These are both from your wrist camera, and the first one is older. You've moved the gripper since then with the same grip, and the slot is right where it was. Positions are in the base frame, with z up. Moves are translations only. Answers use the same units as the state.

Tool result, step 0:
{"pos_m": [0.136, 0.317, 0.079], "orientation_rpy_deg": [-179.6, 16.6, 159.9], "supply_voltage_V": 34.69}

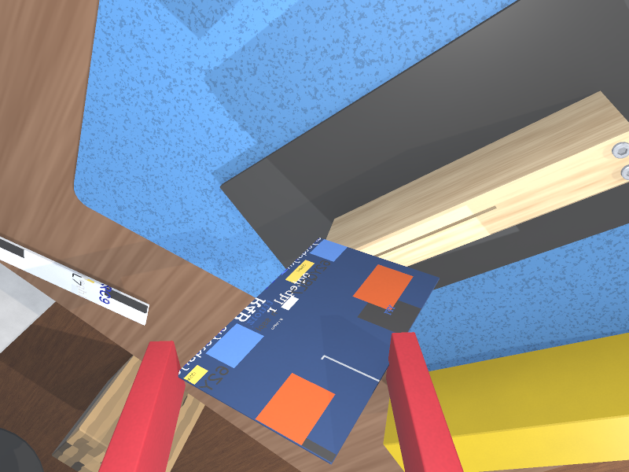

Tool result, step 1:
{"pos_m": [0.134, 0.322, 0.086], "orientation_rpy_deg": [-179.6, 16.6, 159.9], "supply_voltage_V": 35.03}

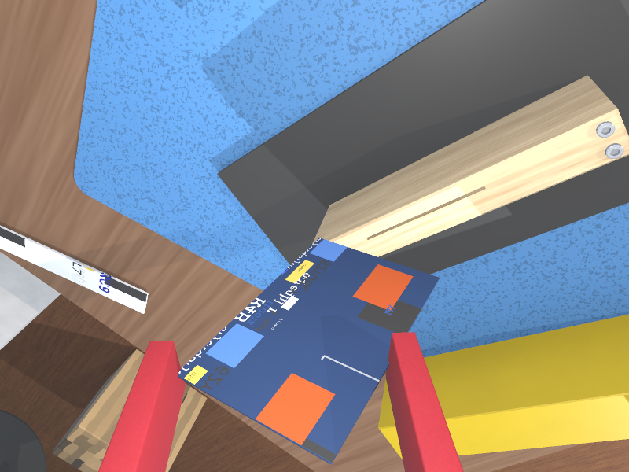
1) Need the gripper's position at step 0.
[0.136, 0.317, 0.079]
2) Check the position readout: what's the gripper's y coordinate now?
0.322 m
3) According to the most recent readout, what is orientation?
[-179.6, 16.6, 159.9]
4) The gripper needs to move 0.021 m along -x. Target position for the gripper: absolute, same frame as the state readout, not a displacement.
[0.113, 0.322, 0.086]
